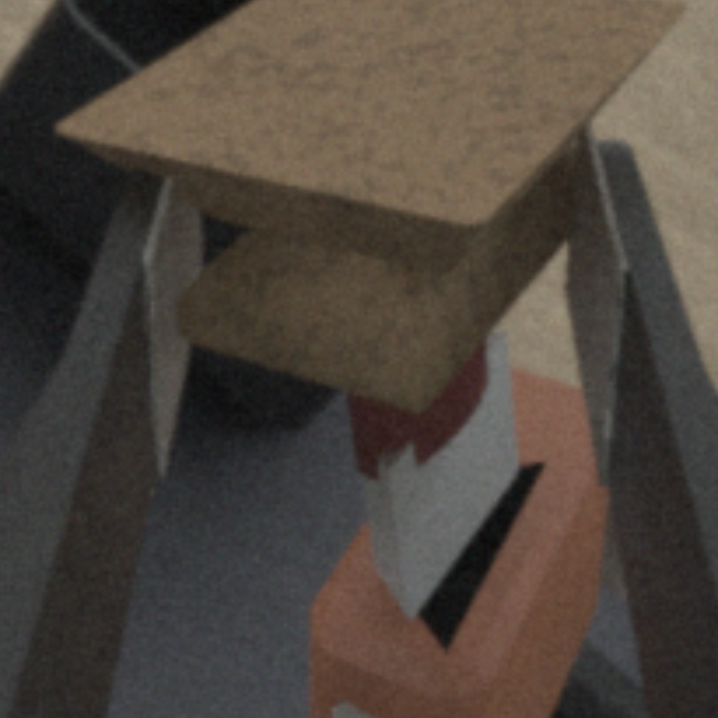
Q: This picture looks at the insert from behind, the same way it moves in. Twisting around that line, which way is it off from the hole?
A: Clockwise.
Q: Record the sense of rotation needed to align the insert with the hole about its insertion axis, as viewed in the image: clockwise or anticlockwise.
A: anticlockwise
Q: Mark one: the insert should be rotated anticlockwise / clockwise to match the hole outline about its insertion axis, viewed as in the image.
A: anticlockwise
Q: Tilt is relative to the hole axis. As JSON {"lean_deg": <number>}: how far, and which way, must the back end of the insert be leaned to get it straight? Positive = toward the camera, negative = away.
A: {"lean_deg": 2}
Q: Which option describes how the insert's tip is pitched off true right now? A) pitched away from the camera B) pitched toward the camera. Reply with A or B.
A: B
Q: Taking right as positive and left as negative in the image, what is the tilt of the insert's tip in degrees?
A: 7°
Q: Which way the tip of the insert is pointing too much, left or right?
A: It points too much to the right.
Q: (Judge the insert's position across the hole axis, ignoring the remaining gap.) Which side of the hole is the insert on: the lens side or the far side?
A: the lens side
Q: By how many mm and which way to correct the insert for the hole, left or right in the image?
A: 2 mm right
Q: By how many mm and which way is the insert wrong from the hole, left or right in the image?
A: 2 mm left
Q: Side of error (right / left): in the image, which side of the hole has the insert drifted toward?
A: Left
